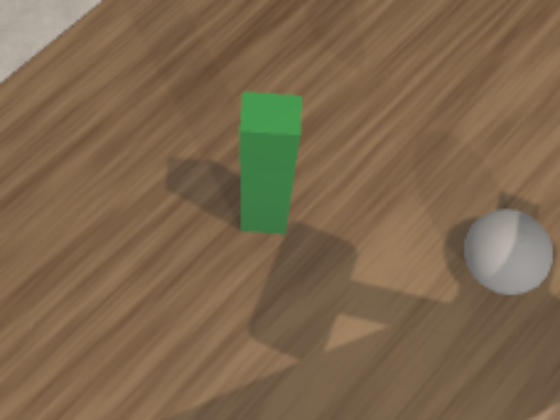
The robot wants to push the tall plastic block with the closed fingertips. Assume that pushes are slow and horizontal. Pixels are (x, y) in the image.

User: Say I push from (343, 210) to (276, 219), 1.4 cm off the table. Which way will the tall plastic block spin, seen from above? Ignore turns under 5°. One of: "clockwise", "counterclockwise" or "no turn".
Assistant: clockwise
